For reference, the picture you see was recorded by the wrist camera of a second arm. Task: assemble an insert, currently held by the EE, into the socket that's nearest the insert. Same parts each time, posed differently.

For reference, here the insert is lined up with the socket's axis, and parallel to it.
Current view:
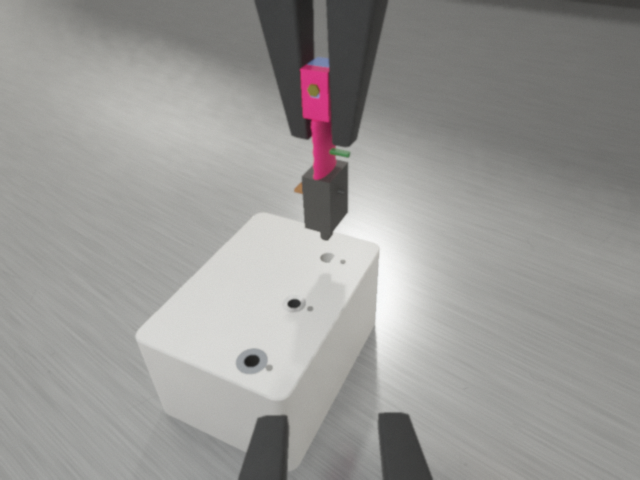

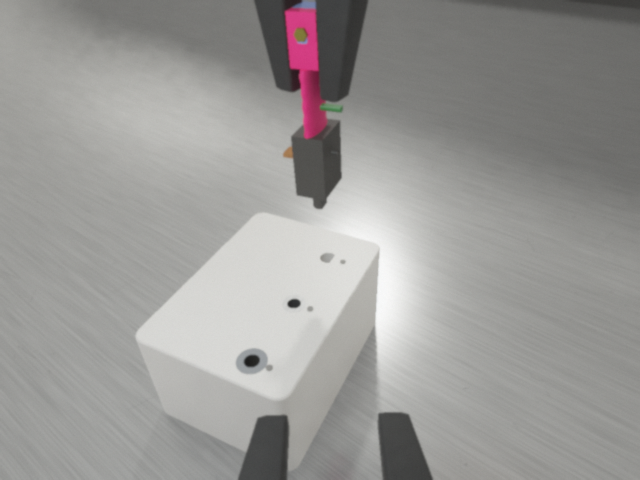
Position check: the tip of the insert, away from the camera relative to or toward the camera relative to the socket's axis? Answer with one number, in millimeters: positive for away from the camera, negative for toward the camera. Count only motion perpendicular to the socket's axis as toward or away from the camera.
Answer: -2.8
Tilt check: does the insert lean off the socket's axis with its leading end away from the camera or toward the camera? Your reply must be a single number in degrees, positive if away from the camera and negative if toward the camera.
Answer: -1
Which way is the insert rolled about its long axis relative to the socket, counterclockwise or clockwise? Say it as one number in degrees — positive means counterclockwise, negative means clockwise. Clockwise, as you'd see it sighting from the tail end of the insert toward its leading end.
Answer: 4
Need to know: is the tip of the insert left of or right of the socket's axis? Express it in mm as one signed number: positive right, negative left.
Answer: -1.7
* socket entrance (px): (327, 257)
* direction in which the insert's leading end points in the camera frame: [0.05, 0.79, 0.61]

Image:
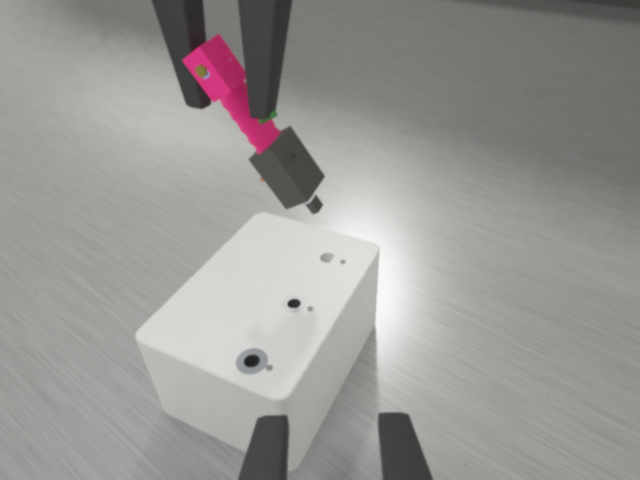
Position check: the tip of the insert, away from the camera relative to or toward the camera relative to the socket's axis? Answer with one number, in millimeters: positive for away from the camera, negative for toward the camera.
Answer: -2.8
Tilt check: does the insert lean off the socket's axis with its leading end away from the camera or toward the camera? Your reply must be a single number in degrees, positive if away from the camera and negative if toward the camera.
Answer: -11
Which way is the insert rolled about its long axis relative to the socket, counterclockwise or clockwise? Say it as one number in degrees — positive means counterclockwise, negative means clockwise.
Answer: 3
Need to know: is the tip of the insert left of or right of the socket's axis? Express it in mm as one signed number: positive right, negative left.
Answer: -2.6
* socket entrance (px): (327, 257)
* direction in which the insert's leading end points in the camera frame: [0.55, 0.74, 0.39]

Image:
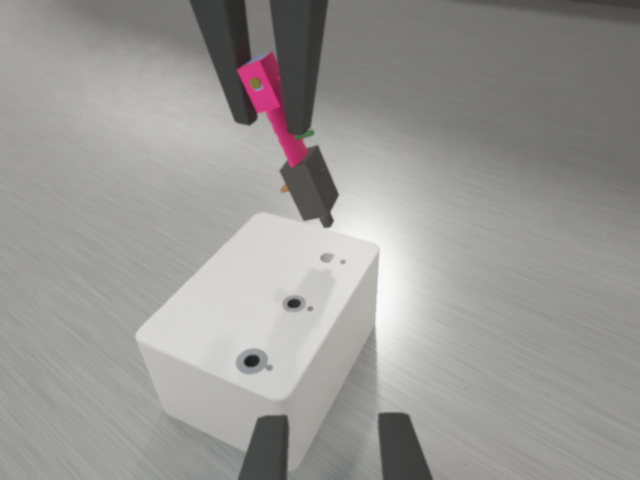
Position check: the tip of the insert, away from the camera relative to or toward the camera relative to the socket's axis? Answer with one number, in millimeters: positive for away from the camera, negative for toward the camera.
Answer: 4.0
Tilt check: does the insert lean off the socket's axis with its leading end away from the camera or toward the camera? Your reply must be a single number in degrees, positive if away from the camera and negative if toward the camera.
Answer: -8
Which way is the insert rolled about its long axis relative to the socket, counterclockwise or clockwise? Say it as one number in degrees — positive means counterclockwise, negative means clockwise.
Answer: 10
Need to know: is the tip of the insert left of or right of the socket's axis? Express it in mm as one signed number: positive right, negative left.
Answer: 0.8
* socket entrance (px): (327, 257)
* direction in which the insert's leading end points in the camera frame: [0.38, 0.80, 0.46]

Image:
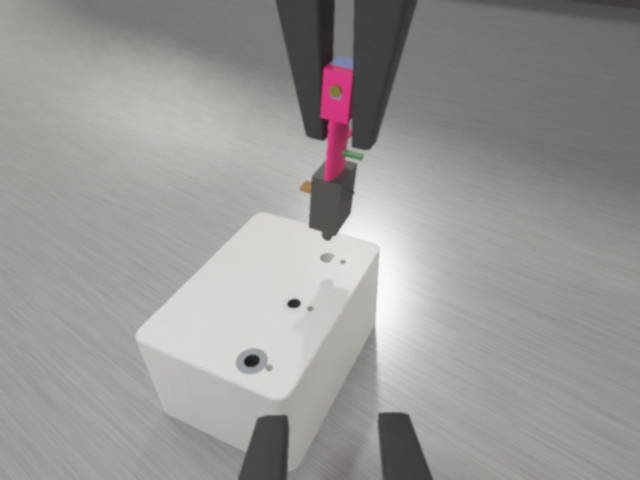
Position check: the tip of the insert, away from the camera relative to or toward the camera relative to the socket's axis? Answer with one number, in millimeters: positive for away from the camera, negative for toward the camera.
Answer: -1.4
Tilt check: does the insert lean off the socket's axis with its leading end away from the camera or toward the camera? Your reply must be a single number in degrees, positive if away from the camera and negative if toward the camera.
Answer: 2
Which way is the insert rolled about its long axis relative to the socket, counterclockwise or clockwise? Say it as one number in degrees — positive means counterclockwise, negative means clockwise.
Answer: 3
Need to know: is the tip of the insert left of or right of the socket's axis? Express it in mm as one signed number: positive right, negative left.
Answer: 0.5
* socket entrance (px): (327, 257)
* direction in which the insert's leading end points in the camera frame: [-0.06, 0.76, 0.65]

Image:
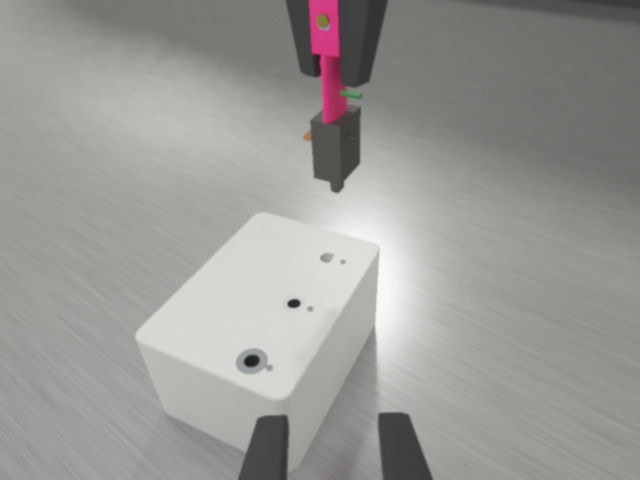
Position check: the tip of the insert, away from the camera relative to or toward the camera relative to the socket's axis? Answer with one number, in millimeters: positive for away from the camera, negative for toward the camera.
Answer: 3.0
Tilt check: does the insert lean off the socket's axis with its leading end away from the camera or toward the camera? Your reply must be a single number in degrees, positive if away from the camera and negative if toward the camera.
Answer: 1
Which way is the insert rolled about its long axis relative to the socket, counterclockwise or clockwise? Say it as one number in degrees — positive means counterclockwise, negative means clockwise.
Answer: -2
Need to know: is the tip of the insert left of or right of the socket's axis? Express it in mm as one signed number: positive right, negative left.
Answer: 3.7
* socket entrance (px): (327, 257)
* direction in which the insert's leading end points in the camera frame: [0.05, 0.77, 0.63]

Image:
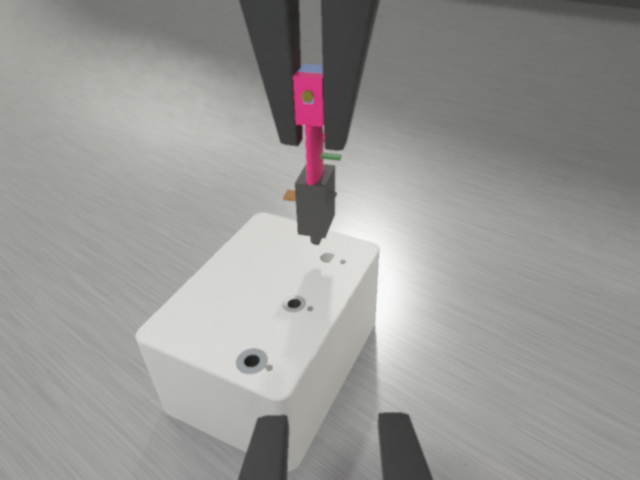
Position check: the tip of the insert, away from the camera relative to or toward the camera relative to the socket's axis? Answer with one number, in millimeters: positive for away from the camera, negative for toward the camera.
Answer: 0.3
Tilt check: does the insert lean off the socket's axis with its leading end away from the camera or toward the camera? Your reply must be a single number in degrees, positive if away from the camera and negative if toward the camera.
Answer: -1
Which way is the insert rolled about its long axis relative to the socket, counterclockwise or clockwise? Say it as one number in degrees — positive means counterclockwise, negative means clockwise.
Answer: 12
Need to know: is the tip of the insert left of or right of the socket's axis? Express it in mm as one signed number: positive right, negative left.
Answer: -3.4
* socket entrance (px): (327, 257)
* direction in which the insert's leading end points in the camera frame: [0.02, 0.80, 0.61]

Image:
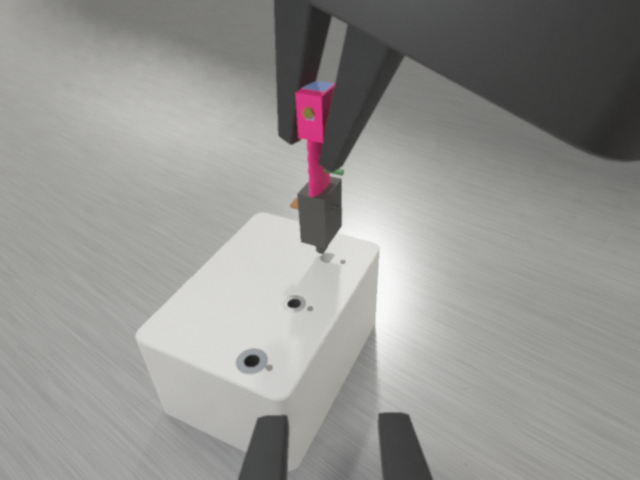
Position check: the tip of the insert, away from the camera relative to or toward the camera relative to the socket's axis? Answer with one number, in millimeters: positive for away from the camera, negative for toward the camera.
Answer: 1.7
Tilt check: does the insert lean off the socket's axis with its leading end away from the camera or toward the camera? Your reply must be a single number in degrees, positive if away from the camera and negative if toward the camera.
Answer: 0
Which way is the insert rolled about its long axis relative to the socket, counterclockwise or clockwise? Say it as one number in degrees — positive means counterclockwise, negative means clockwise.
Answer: 1
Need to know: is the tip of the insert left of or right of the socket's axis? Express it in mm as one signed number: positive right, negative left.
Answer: -1.8
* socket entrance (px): (327, 257)
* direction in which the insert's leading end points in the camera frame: [0.03, 0.79, 0.62]
